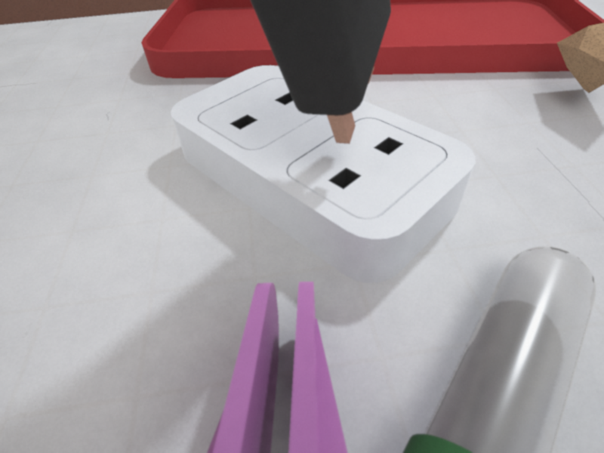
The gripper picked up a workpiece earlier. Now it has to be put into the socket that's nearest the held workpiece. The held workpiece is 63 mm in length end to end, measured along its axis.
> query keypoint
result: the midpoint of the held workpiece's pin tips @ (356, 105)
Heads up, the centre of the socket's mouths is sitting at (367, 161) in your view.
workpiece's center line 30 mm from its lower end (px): (333, 11)
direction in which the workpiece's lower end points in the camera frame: [0.29, 0.44, 0.85]
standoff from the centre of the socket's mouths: 0.017 m
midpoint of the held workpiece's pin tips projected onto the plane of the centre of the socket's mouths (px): (353, 152)
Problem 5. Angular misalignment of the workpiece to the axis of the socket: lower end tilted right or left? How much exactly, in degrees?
right, 12 degrees
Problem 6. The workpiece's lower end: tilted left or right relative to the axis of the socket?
right
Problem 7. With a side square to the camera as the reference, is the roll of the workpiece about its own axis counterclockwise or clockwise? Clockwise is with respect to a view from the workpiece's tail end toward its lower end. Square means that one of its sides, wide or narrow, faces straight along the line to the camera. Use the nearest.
clockwise
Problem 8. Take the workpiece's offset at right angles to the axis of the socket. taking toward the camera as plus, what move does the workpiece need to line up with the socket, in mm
+4 mm
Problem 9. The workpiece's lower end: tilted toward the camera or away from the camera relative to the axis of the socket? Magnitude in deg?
away, 18 degrees
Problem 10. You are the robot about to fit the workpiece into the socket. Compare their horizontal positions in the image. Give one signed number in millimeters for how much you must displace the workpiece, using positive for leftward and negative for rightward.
-5 mm
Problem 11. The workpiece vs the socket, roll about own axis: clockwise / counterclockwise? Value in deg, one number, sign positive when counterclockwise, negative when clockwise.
23
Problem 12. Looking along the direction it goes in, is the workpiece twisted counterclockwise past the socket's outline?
Yes.
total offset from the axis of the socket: 0.006 m
